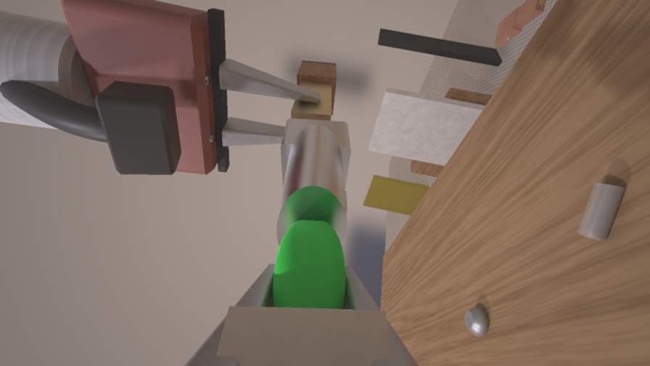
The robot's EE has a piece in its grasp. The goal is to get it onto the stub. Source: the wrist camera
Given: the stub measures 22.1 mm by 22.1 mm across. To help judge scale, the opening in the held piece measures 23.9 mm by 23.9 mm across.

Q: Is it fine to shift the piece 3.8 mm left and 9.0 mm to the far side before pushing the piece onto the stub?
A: Not yet. Swing the piece's rear end 5° to the near side, pivoting on its leading end. Then make that move, and push it straight on.
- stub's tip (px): [310, 132]
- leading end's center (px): [316, 145]
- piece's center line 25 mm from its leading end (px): [314, 182]
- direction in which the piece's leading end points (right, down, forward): [0.00, -0.67, 0.74]
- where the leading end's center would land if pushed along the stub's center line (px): [318, 118]
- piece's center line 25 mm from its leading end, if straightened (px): [312, 177]
